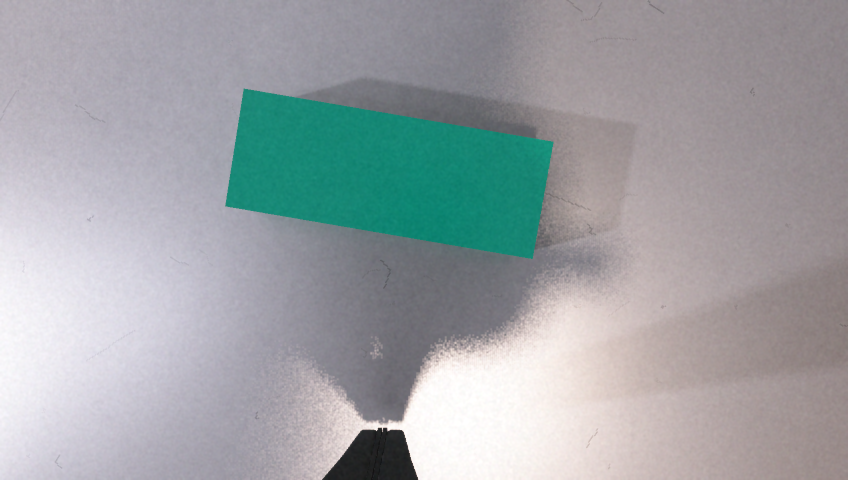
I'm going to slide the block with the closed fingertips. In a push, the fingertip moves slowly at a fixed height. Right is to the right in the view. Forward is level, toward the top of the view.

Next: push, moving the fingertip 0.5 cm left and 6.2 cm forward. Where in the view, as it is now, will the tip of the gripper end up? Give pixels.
(362, 182)

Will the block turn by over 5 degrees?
Yes.

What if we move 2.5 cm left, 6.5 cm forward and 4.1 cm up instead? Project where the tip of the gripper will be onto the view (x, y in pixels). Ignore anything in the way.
(214, 152)

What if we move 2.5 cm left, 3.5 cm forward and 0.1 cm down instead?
(279, 298)
